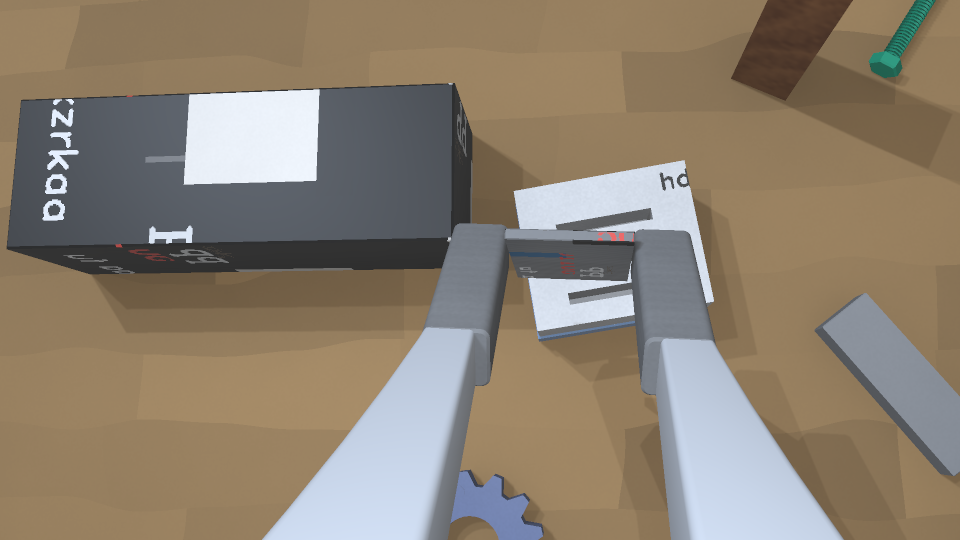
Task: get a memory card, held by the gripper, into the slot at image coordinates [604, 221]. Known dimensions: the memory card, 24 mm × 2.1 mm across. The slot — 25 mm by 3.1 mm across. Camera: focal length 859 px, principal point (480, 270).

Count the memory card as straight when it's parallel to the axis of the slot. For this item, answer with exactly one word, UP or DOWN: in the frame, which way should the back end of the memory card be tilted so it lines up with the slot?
DOWN
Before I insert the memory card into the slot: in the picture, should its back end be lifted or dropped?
Dropped
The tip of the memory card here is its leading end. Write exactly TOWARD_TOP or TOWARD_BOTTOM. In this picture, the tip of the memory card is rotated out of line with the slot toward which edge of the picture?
TOWARD_BOTTOM
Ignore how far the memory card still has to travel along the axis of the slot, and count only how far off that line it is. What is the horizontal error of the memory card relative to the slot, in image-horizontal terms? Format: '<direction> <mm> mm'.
left 8.6 mm
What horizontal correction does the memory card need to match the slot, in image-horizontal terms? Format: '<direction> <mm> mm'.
right 8.6 mm
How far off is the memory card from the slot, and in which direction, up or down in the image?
19.1 mm down
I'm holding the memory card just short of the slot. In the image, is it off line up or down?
down
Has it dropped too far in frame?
Yes
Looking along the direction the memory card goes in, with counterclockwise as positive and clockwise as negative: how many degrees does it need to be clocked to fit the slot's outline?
12°
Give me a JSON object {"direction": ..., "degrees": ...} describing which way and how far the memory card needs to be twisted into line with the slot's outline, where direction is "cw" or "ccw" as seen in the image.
{"direction": "ccw", "degrees": 12}
